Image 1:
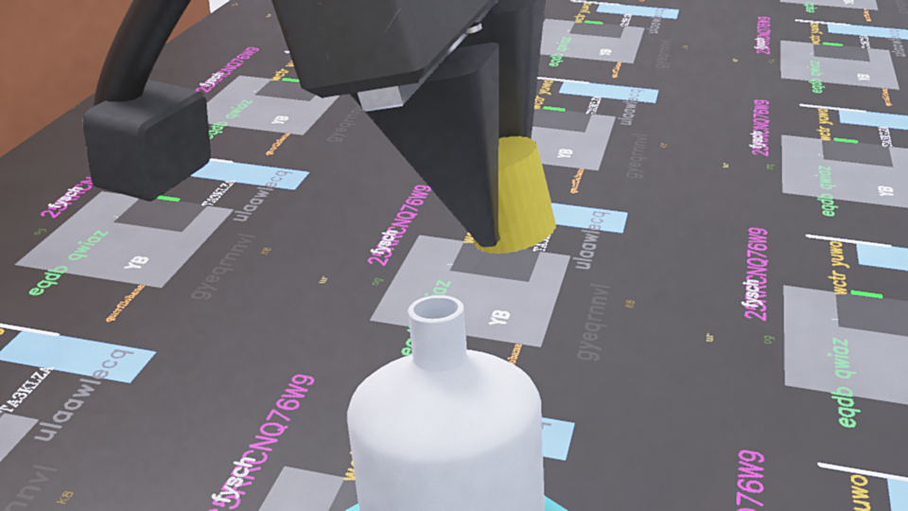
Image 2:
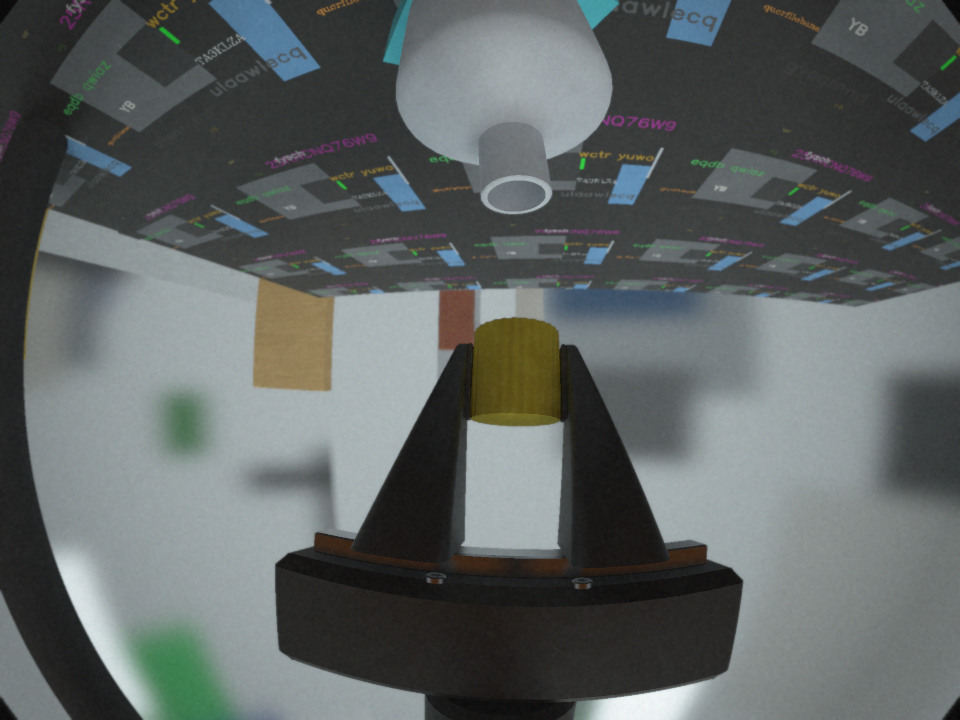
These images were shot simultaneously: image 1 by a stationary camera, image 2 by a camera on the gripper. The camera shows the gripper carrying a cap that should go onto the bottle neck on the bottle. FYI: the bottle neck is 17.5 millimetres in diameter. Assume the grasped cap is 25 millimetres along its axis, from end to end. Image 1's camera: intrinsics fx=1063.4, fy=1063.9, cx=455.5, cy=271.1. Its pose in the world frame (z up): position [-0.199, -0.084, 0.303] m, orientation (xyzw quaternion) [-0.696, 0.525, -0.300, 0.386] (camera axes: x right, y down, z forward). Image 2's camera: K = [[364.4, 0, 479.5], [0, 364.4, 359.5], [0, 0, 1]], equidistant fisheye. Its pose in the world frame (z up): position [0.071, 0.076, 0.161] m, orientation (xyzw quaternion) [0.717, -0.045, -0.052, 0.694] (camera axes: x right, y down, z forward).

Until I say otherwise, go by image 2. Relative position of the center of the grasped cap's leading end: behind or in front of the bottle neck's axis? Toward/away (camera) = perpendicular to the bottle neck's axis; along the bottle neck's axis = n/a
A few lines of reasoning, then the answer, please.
Image 2: leading end at (516, 334), bottle neck at (516, 197)
Image 1: leading end at (514, 233), bottle neck at (435, 308)
Let g be the gap along the axis, d the offset away from image 2's camera, and s the offset to the right in image 2
s ≈ -2.8 mm
In image 2 it looks 39.2 mm out along the axis: 0.84 g + 0.55 d + 0.01 s = 39.2
In image 1 it looks 24.8 mm across the axis (right is positive): 0.94 d + 0.34 s = 24.8
Solving: g = 28.8 mm, d = 27.4 mm
=> behind
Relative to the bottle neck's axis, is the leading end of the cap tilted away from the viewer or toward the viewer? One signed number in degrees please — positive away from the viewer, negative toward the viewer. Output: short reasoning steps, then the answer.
If it were straight, the cap would be seen about 78° from end-on
It's seen about 68° from end-on
Its tail end leans 78 - 68 = 10° toward the viewer, so its leading end points away from the viewer
=> 10
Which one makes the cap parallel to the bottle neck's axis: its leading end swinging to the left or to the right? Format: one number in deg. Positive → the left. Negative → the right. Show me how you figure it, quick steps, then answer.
Leading end at (516, 334)
20 mm back along its center line: (515, 402)
If it were straight, that would be at (520, 403)
The difference has a component of 4.4 px to the left
At about 3.56 px/mm, that's 4.4 / 3.56 = 1.2 mm
Its tail end leans asin(1.2 / 20) = 3° that way, so its leading end points to the right
=> 3
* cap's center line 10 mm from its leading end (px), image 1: (506, 202)
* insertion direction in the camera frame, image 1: [0.06, 0.89, 0.44]
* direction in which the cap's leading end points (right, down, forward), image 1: [0.26, 0.86, 0.44]
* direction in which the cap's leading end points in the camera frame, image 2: [0.04, -0.95, 0.31]
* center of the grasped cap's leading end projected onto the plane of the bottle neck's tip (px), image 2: (510, 244)
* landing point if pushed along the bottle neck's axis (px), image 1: (518, 319)
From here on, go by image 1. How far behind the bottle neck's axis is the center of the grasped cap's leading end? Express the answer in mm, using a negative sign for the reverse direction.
-10.8
